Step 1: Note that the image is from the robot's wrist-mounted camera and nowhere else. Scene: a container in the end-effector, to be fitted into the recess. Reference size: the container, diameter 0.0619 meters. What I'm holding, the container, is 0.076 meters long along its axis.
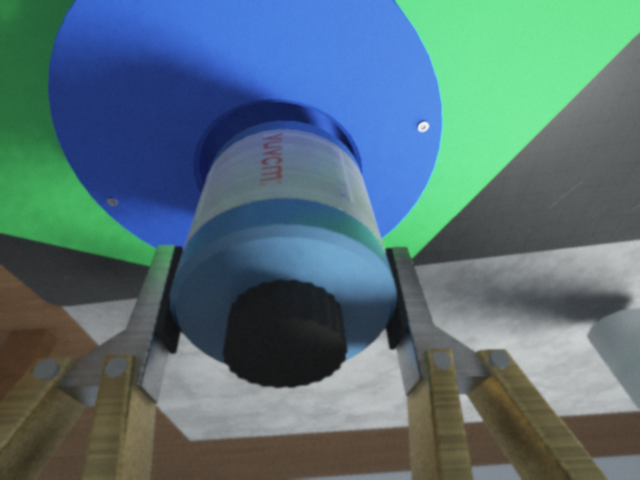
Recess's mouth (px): (279, 178)
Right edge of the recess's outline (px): (356, 181)
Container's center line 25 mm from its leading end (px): (286, 230)
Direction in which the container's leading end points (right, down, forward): [-0.07, -0.64, 0.76]
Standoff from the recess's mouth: 9.2 mm
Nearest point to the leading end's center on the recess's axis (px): (279, 192)
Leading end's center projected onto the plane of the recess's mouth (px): (286, 178)
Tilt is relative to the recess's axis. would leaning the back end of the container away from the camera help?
yes
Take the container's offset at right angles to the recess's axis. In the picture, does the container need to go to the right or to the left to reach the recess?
It needs to go to the left.
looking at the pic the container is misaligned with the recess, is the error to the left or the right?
to the right
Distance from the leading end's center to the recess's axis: 3.0 mm
